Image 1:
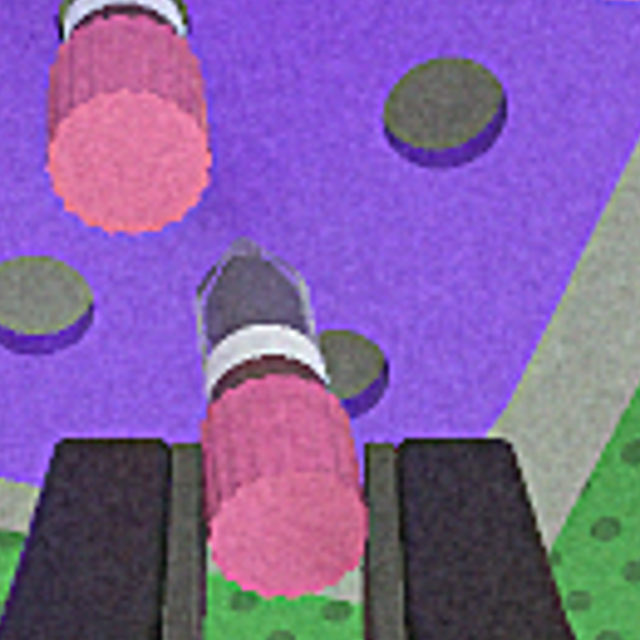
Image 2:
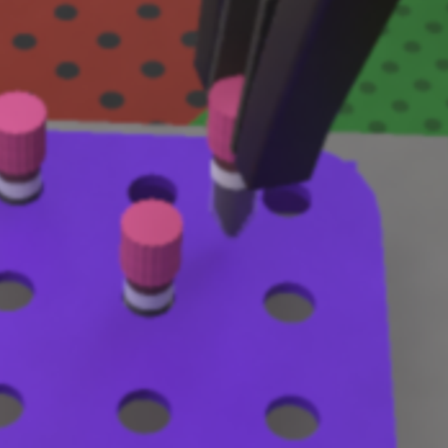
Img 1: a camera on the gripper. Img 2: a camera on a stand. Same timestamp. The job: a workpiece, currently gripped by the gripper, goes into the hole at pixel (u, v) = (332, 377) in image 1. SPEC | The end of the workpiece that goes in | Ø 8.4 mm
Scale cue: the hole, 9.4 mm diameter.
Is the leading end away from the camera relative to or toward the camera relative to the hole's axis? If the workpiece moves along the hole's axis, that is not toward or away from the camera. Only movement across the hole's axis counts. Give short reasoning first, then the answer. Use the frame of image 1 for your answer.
Image 1: leading end at (242, 248), hole at (332, 377)
Image 2: leading end at (231, 236), hole at (286, 198)
Let g be the gap along the axis, d the offset away from image 1's camera, and s the offset to the right in image 1
s ≈ -5.6 mm
In image 1 it looks -10.8 mm out along the axis: 0.59 g + 0.81 d + 0.02 s = -10.8
In image 2 it looks -9.1 mm across the axis (right is positive): 0.85 d - 0.52 s = -9.1
Solving: g = 1.3 mm, d = -14.1 mm
Answer: toward
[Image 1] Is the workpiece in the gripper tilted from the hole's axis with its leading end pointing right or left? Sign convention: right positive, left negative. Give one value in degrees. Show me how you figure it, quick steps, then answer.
Leading end at (242, 248)
30 mm back along its center line: (282, 489)
If it were straight, that would be at (271, 492)
The difference has a component of 12.0 px right
At about 15.21 px/mm, that's 12.0 / 15.21 = 0.8 mm
Its back end leans asin(0.8 / 30) = 2° that way, so its leading end points left
Answer: -2
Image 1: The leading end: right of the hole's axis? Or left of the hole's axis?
left
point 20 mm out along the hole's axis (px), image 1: (357, 534)
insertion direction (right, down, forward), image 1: [-0.08, -0.65, 0.76]
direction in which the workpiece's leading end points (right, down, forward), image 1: [-0.10, -0.64, 0.76]
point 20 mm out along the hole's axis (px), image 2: (295, 122)
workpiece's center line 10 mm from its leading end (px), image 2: (233, 198)
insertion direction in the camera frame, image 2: [-0.03, 0.70, 0.71]
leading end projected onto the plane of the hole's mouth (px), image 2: (231, 241)
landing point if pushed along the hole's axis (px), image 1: (241, 239)
